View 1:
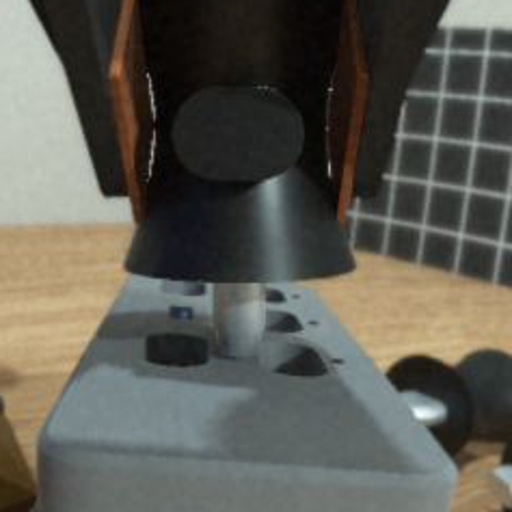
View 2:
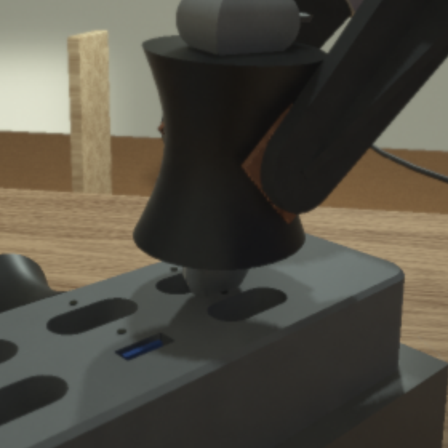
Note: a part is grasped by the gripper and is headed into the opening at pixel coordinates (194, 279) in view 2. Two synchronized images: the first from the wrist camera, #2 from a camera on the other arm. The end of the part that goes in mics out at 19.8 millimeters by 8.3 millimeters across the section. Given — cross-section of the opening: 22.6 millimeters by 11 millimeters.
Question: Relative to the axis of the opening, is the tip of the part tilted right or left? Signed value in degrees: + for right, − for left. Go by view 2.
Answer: -3.8
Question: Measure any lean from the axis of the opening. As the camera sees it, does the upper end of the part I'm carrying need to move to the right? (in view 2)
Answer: No
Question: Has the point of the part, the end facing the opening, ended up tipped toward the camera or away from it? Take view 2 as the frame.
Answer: Away from it
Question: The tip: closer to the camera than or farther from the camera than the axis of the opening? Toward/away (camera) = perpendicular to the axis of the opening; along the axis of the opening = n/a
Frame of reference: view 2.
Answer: closer
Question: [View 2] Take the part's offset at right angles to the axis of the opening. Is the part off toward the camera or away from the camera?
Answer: toward the camera
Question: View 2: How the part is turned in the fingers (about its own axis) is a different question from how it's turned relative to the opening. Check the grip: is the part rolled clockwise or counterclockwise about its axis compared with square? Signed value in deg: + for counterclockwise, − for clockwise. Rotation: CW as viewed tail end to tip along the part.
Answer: -0.2
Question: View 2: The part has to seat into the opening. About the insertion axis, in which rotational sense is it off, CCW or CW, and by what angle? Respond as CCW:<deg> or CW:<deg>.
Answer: CW:3.5
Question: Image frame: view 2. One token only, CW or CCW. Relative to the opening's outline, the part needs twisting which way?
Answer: CCW
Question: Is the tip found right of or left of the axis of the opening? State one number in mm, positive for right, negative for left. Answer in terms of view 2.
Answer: 5.4
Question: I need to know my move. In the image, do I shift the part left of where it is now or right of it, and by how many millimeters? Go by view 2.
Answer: Left of it, 5.4 mm
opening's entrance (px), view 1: [290, 357]
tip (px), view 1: [239, 345]
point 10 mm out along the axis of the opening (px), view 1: [297, 299]
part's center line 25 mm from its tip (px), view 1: [240, 196]
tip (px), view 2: [216, 285]
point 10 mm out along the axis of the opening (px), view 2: [194, 242]
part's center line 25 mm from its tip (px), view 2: [224, 191]
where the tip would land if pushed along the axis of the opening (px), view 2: [216, 290]
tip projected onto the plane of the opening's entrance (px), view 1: [238, 352]
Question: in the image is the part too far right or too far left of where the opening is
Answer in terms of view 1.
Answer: too far left
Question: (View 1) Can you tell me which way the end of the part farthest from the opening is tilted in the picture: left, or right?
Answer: Left
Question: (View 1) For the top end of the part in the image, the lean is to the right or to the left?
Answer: left
